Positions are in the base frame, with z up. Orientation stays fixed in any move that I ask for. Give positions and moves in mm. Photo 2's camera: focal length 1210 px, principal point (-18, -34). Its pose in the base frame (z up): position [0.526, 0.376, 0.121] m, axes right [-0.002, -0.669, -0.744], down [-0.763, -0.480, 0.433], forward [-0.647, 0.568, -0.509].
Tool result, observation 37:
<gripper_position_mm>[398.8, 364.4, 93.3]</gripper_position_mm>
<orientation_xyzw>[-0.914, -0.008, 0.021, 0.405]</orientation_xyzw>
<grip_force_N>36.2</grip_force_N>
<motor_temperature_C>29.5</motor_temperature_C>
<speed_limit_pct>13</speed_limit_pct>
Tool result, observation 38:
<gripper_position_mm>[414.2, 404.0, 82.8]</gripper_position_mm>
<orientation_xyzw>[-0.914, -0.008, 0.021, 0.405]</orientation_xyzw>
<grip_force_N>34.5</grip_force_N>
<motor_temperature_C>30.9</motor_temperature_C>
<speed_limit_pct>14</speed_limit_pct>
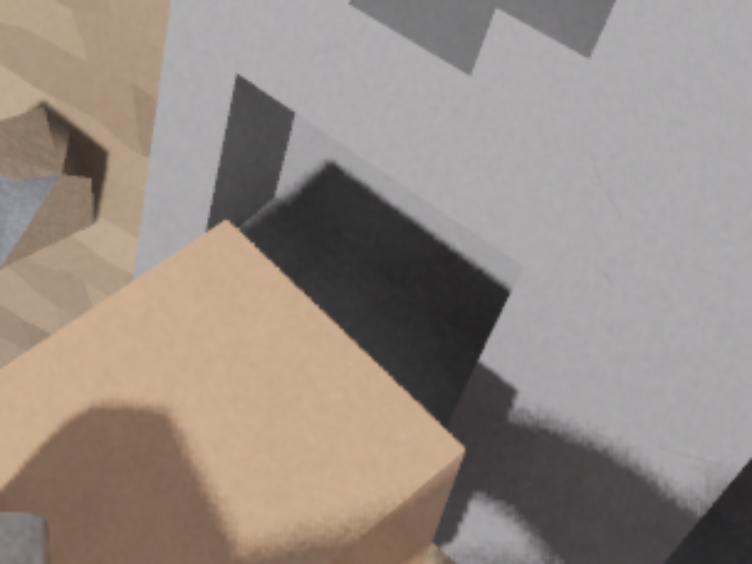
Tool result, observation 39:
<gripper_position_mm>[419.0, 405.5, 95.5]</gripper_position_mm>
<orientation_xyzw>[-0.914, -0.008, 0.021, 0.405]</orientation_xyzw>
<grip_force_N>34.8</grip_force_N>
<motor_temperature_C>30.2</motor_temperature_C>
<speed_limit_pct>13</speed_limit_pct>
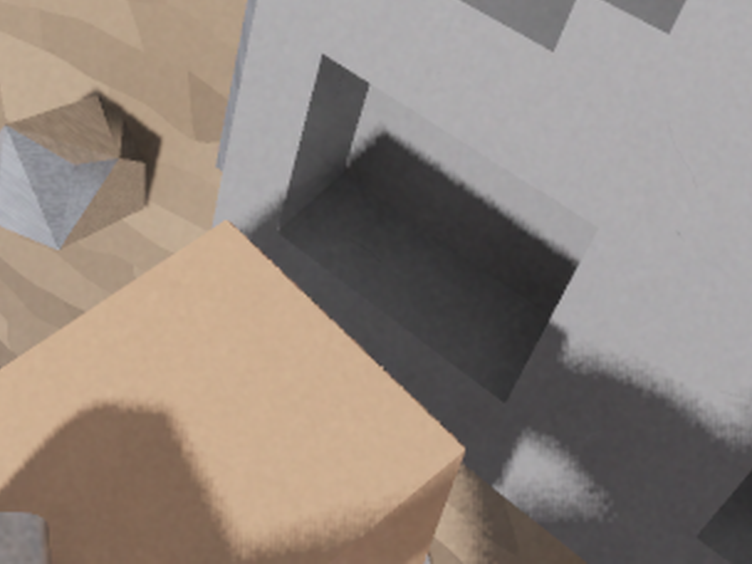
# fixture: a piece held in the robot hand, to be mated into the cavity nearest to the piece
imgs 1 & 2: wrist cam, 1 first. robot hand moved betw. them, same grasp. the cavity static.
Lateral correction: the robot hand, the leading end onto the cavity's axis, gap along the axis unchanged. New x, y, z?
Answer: [422.7, 409.8, 95.5]
